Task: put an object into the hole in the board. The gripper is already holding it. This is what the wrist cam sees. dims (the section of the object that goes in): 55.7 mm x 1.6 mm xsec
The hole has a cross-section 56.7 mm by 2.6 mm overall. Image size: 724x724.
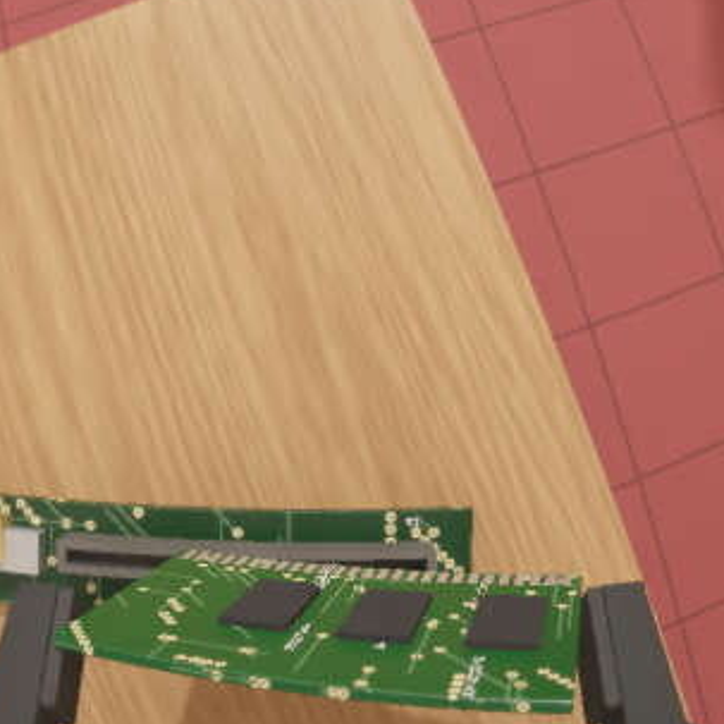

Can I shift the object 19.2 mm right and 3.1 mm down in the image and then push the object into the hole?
No. That move goes the wrong way. Tilt the object's tail end 17° right and 8° up in the image, pivoting on its leading end. Move the object 19.2 mm left and 3.1 mm down in the image. Then push it straight in.
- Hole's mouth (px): (242, 566)
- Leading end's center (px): (373, 572)
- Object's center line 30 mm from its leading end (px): (301, 668)
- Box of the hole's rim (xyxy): [65, 548, 427, 574]
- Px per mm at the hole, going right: 6.5
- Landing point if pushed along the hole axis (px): (368, 549)
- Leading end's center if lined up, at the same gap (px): (230, 592)
